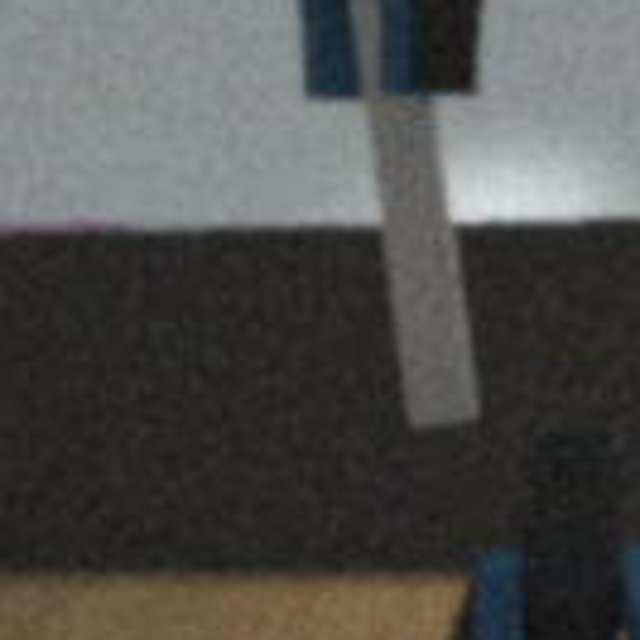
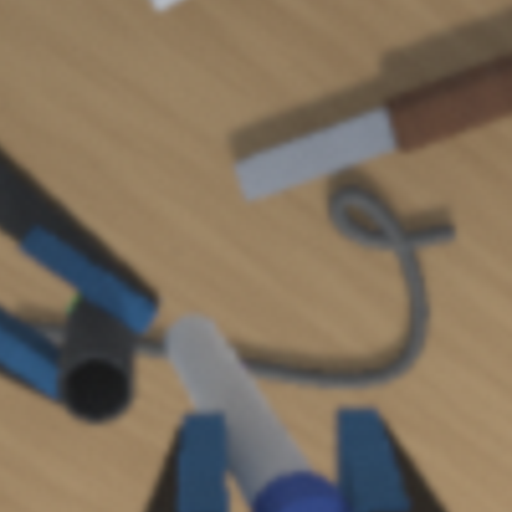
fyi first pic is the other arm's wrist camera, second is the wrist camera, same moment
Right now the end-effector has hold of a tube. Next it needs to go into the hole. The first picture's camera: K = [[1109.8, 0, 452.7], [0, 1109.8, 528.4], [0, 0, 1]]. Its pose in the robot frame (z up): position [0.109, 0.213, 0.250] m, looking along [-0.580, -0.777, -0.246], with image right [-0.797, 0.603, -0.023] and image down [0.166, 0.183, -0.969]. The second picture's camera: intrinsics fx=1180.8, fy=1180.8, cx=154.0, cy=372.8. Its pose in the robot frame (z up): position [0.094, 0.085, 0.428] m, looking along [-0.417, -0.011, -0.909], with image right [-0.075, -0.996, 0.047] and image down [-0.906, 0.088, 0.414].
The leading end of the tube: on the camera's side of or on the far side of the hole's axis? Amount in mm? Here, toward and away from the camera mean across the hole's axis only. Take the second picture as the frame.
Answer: Camera's side, 10.4 mm
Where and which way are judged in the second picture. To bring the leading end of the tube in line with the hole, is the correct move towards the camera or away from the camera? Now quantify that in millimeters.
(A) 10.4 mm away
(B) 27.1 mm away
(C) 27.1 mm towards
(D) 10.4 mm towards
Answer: A
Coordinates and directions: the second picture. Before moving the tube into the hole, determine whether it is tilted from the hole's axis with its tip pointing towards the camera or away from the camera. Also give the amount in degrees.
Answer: Away, 1.0 deg
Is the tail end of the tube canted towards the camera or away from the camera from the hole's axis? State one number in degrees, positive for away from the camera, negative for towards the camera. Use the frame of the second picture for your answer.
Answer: -1.0
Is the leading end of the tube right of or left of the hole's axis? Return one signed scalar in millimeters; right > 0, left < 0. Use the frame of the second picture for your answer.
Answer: 18.3
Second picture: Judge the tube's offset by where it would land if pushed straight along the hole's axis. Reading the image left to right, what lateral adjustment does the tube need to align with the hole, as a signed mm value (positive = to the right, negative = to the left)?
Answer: -18.3 mm
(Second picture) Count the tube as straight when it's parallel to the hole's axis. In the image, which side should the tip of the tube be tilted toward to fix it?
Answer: Right
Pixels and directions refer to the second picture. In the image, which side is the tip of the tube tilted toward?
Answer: Left
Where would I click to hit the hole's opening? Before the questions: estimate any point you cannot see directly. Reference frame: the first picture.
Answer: [570, 440]
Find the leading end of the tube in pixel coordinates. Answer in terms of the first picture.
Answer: [444, 421]
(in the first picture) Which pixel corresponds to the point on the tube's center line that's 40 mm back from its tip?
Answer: [408, 157]
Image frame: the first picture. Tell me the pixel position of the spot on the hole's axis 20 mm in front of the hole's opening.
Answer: [570, 303]
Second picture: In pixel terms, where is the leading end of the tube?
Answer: [191, 339]
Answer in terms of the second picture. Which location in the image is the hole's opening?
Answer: [96, 389]
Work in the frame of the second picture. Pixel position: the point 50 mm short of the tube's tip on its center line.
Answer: [258, 451]
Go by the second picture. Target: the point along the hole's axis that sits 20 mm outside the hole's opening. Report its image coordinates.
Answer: [93, 433]
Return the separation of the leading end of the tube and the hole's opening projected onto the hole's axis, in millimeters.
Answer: 1.7 mm
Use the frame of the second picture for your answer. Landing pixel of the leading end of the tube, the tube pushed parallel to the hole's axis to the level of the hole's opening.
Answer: [190, 336]
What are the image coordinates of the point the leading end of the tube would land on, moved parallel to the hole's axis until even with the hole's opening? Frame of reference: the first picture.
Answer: [444, 432]
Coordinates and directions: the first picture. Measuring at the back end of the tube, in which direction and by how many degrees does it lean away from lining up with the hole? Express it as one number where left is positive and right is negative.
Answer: +6.0°
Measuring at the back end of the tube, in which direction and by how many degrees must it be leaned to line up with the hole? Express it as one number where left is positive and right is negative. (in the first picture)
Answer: -6.0°
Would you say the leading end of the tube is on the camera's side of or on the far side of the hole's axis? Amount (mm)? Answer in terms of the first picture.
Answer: Far side, 8.6 mm
